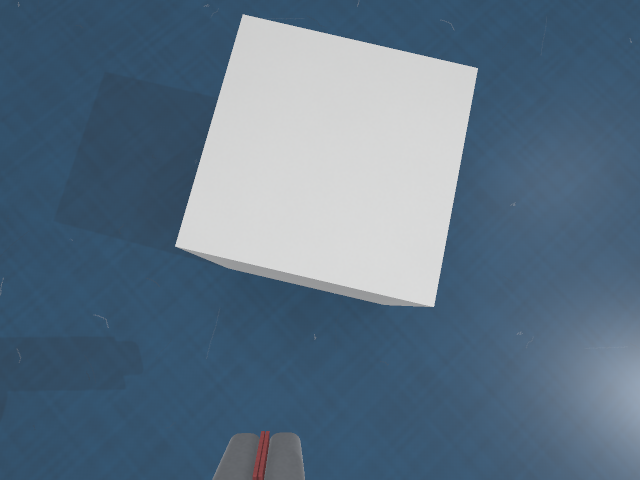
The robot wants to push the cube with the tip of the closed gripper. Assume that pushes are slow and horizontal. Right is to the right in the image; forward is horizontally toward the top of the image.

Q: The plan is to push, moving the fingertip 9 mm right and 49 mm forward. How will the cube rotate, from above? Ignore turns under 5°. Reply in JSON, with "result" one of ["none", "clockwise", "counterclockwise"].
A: {"result": "none"}
